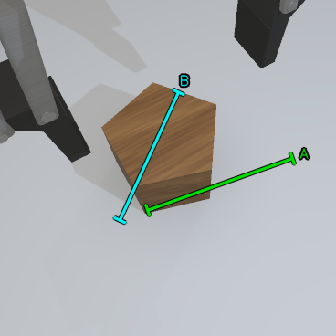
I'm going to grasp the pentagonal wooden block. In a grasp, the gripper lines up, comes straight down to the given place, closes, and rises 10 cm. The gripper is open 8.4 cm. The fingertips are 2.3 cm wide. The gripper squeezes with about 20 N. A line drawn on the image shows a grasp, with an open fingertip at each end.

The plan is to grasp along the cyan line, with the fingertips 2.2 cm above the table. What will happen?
It's held firmly, and lifts cleanly.
